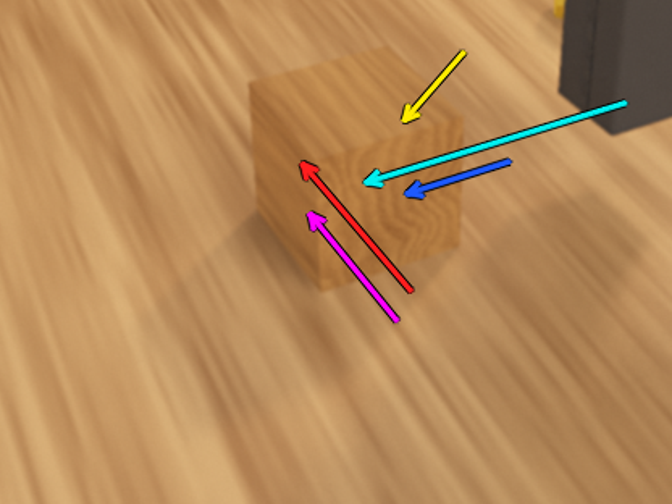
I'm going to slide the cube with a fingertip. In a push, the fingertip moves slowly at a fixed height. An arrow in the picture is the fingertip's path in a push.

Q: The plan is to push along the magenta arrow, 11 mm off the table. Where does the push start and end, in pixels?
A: From (396, 320) to (310, 214)

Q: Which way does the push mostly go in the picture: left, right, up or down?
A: up

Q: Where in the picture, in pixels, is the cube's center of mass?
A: (355, 165)

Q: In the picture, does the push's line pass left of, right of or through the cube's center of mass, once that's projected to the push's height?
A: Left of it

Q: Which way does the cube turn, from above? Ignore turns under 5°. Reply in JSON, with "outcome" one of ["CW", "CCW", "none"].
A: {"outcome": "CW"}
